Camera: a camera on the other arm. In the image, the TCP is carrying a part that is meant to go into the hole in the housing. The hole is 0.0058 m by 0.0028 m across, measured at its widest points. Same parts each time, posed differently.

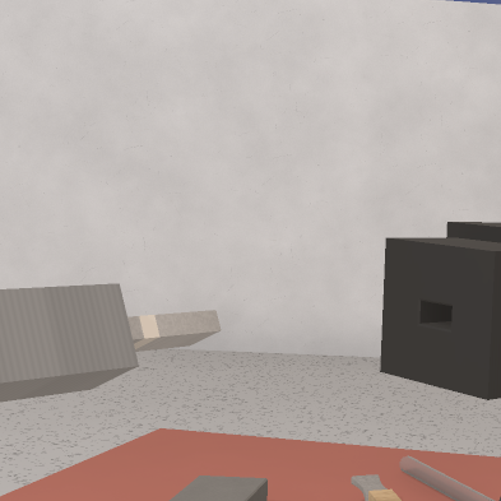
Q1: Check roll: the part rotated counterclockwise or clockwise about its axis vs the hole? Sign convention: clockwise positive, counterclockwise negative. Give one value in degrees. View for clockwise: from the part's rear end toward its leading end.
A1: -24

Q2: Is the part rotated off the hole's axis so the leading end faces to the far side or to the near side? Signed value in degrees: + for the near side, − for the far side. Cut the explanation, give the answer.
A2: -8

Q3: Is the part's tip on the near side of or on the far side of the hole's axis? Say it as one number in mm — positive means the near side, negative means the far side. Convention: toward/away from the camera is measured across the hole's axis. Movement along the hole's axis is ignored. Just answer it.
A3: -1

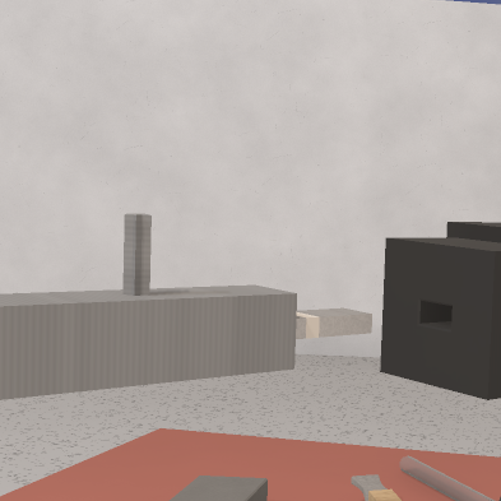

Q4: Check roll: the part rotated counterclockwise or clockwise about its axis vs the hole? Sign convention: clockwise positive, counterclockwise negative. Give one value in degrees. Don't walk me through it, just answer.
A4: 0

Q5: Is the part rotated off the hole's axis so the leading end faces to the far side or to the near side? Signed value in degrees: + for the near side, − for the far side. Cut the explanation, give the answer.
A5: 0

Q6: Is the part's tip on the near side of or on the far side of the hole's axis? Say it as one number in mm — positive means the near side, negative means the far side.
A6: 0

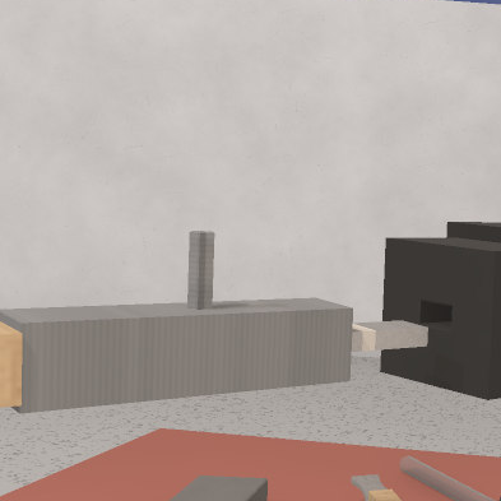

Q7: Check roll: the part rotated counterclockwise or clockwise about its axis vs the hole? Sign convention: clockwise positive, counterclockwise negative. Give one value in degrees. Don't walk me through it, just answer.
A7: 1

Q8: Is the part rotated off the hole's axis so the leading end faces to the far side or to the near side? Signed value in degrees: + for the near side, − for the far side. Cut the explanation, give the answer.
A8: 5

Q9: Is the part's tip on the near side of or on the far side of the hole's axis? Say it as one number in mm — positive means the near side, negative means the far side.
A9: 2

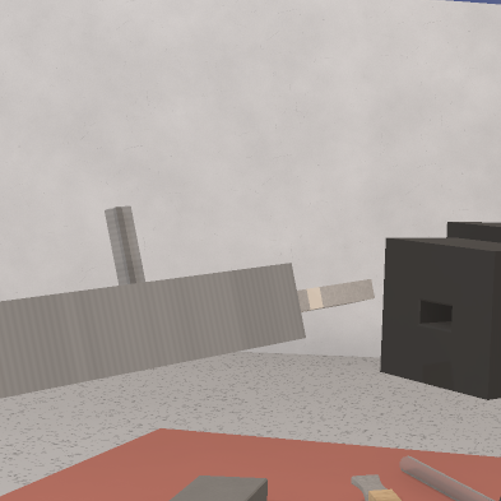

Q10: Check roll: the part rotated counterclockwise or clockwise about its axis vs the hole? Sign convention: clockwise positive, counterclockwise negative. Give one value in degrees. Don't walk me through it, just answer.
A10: -14

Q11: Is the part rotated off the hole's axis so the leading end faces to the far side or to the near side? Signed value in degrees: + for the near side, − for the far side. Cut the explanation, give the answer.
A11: -1

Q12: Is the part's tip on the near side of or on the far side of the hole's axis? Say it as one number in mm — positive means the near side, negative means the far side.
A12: 0

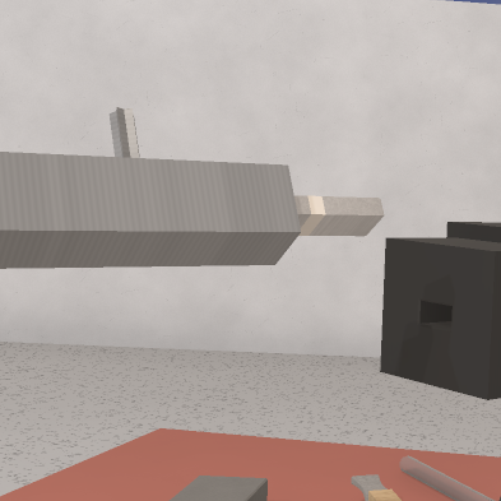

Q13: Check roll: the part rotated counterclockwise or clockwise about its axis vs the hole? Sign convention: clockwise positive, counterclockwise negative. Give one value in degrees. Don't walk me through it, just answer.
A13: -30

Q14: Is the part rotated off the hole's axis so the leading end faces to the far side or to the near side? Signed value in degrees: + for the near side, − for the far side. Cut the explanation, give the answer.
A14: 11

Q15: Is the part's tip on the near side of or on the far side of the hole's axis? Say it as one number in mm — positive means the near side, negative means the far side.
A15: 1
